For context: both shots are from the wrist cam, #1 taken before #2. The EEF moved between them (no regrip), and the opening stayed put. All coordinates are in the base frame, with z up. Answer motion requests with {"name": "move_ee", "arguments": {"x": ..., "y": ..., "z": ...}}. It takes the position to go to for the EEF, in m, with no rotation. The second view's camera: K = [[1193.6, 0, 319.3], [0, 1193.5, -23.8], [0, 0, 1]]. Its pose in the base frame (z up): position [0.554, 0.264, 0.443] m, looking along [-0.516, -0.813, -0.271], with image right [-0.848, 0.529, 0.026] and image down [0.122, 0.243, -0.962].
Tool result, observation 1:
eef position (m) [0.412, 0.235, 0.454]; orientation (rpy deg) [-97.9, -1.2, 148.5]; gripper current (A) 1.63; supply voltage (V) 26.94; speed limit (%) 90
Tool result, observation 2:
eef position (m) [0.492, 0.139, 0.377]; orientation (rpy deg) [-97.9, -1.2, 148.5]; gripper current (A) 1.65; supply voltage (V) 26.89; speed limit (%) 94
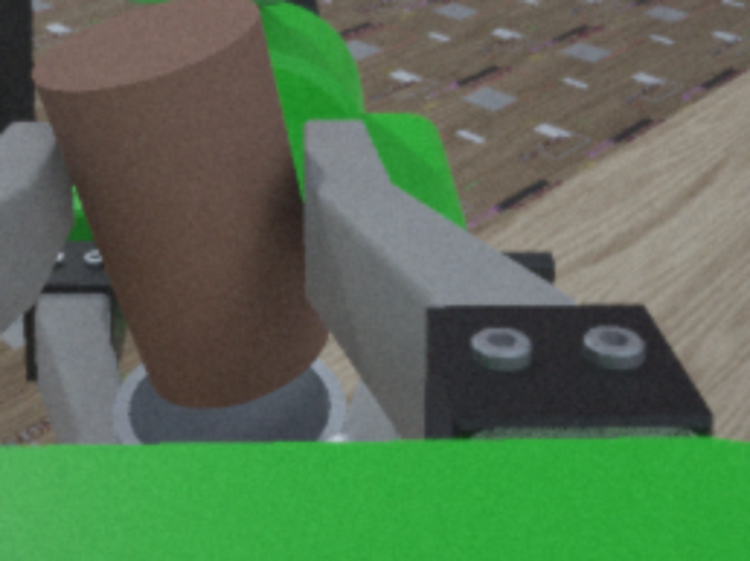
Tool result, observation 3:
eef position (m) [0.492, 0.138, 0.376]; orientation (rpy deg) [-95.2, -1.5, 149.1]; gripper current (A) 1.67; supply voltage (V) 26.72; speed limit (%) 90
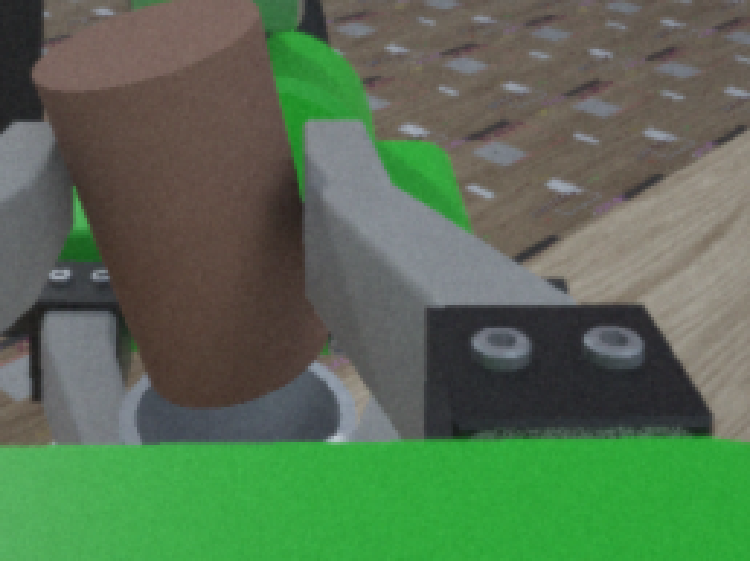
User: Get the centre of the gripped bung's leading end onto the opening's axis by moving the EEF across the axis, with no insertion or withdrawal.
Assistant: {"name": "move_ee", "arguments": {"x": 0.492, "y": 0.138, "z": 0.376}}

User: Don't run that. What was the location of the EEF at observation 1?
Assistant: [0.412, 0.235, 0.454]

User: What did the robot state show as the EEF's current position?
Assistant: [0.492, 0.138, 0.376]

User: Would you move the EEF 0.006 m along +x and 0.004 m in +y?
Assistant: {"name": "move_ee", "arguments": {"x": 0.498, "y": 0.142, "z": 0.376}}
